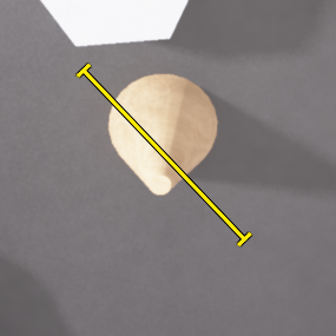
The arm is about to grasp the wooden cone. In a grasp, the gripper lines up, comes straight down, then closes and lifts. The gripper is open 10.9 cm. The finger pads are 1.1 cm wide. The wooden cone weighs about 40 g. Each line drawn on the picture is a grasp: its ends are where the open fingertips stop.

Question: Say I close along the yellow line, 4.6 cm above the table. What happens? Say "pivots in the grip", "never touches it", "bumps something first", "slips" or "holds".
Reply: holds
